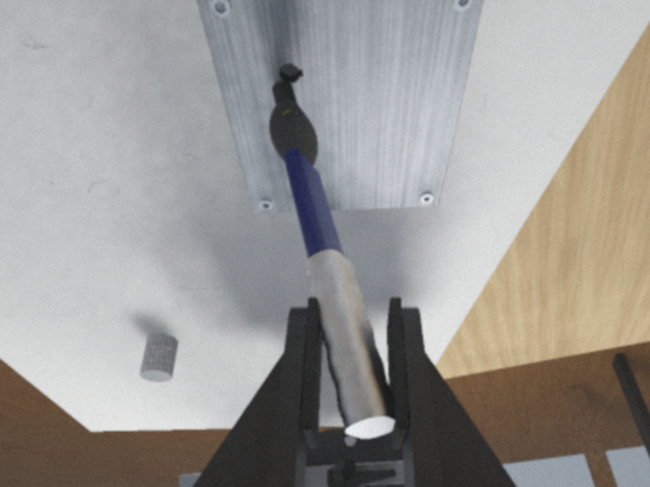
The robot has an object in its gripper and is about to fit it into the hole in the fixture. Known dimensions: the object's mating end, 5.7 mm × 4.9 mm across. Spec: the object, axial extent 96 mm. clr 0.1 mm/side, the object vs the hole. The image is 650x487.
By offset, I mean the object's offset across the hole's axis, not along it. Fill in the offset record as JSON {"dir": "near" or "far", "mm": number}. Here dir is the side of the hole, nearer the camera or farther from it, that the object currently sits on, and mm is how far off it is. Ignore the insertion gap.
{"dir": "far", "mm": 3.9}
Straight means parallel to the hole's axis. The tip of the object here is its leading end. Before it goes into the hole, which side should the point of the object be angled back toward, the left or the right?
It should be angled back toward the right.
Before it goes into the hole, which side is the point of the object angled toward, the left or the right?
It's angled toward the left.
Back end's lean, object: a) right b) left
a
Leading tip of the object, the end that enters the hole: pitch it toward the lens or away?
Toward the lens
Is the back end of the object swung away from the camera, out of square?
No
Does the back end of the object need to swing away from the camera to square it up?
Yes
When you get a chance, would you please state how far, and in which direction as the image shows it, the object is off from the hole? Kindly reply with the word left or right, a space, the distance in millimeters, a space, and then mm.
left 2.2 mm
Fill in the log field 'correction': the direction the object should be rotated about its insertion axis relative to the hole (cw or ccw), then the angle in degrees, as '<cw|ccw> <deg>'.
cw 28
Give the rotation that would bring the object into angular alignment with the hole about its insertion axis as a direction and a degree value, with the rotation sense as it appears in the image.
clockwise 28 deg
